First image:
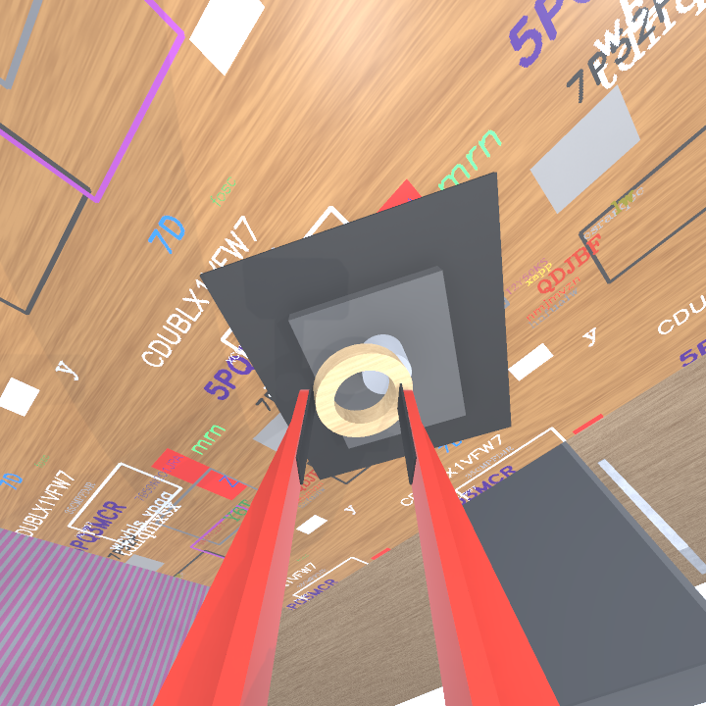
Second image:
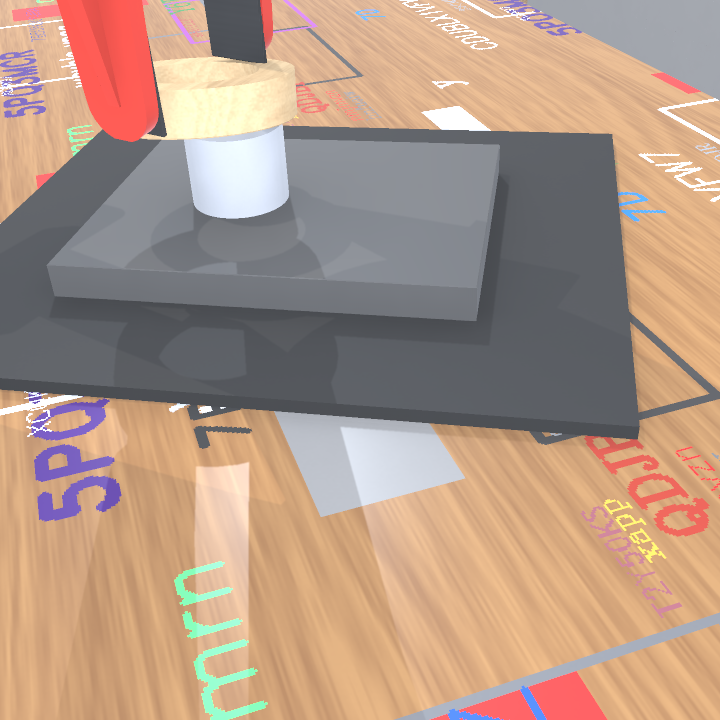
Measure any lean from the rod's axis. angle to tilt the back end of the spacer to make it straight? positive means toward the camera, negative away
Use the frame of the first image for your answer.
-2°
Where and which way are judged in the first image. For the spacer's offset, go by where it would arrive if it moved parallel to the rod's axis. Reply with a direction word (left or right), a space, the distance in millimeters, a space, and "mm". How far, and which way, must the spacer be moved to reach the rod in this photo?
right 14.6 mm
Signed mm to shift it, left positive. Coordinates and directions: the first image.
-14.6 mm
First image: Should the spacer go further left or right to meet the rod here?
right
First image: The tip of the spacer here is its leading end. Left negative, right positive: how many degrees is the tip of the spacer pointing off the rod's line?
-8°
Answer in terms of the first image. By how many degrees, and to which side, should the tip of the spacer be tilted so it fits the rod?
8° to the right
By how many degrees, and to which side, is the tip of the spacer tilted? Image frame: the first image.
8° to the left
